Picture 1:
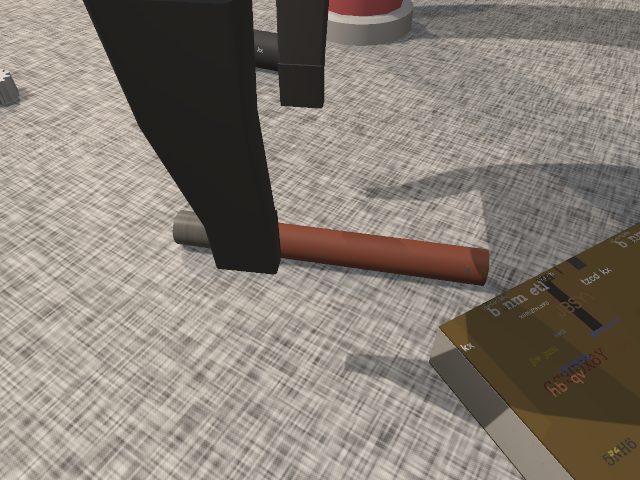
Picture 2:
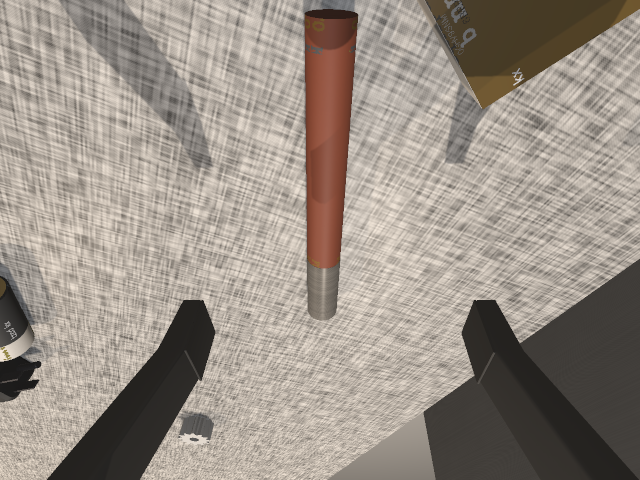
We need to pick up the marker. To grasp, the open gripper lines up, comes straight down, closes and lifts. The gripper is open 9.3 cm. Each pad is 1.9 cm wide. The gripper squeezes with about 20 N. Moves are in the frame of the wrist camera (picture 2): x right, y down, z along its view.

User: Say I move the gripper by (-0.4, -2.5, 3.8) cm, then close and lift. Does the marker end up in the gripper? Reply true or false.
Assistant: true

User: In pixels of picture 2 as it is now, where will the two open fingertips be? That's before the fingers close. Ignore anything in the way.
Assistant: (226, 246) and (425, 244)
